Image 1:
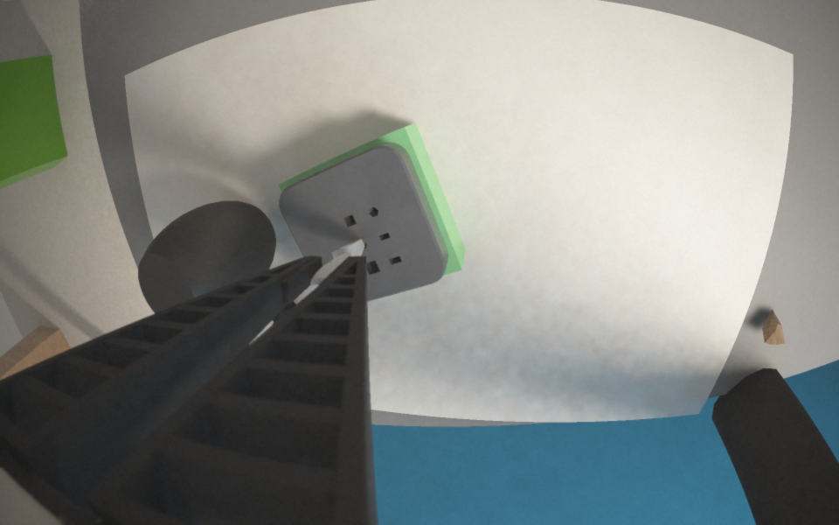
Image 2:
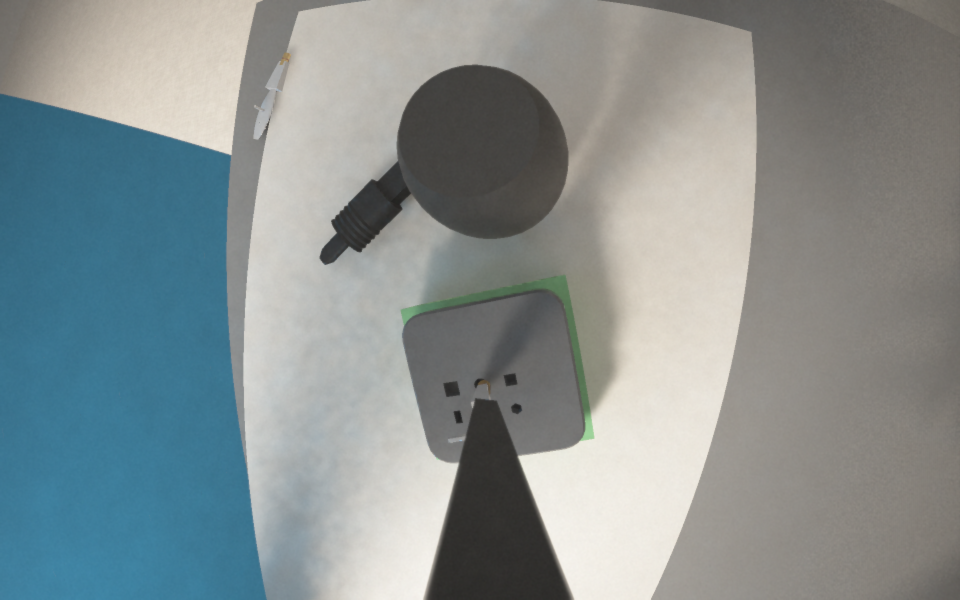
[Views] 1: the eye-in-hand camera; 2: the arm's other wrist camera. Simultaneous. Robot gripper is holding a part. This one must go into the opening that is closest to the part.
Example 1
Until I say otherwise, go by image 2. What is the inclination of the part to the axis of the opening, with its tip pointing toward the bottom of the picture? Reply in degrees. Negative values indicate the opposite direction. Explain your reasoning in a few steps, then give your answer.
Tip at (484, 385)
10 mm back along its center line: (483, 396)
If it were straight, that would be at (479, 392)
The difference has a component of 3.1 px toward the bottom of the picture
At about 2.59 px/mm, that's 3.1 / 2.59 = 1.2 mm
Its tail end leans asin(1.2 / 10) = 7° that way, so its tip points toward the top of the picture
=> -7
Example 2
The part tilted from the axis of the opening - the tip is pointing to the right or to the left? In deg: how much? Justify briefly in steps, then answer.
Tip at (484, 385)
10 mm back along its center line: (483, 396)
If it were straight, that would be at (479, 392)
The difference has a component of 4.3 px to the right
At about 2.69 px/mm, that's 4.3 / 2.69 = 1.6 mm
Its tail end leans asin(1.6 / 10) = 9° that way, so its tip points to the left
=> Left, 9°
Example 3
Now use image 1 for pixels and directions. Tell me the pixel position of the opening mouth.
(361, 244)
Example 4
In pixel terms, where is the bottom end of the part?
(360, 242)
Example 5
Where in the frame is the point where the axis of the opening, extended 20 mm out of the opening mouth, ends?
(345, 263)
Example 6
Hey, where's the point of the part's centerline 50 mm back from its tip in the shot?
(324, 275)
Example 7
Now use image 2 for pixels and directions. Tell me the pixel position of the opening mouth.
(480, 384)
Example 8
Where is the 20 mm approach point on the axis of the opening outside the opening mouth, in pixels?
(470, 400)
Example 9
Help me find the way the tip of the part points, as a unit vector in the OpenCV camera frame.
[0.02, -0.19, 0.98]
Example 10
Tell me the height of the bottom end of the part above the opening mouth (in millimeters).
0.6 mm
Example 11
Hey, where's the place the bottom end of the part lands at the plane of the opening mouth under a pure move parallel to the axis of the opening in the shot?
(484, 385)
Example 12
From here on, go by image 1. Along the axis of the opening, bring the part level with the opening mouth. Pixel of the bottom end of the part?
(360, 241)
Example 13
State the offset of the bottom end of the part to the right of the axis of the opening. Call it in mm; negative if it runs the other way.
-0.2
